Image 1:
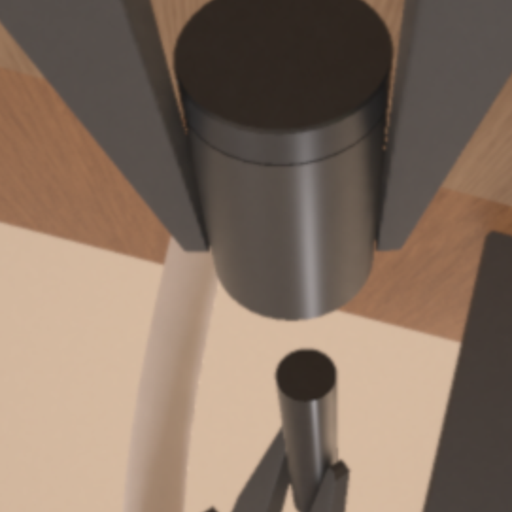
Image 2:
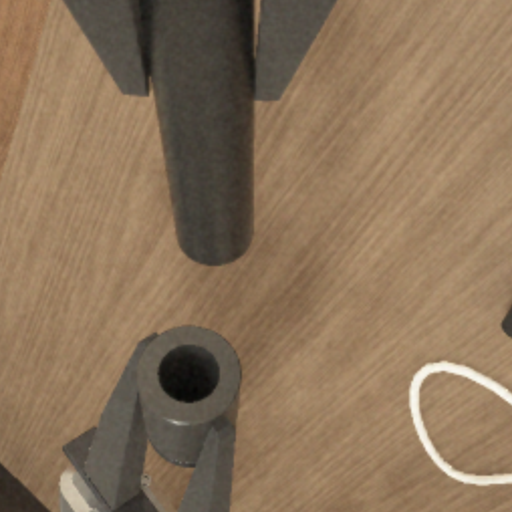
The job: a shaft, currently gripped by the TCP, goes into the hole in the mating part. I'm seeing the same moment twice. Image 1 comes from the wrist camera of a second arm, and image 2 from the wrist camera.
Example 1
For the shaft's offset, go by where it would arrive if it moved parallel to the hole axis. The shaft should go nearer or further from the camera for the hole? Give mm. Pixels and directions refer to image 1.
Nearer, 8 mm.
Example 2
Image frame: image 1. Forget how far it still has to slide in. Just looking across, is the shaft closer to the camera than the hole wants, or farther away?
farther away
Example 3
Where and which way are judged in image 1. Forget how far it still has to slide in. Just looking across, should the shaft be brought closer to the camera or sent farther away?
closer
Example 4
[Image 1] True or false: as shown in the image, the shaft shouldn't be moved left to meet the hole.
False
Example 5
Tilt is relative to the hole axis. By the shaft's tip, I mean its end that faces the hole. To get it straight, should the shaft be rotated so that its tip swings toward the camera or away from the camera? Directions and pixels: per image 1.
Toward the camera
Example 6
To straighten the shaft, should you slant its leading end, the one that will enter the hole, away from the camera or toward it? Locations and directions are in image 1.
toward
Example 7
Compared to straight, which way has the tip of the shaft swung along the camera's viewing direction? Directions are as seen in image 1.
Away from the camera
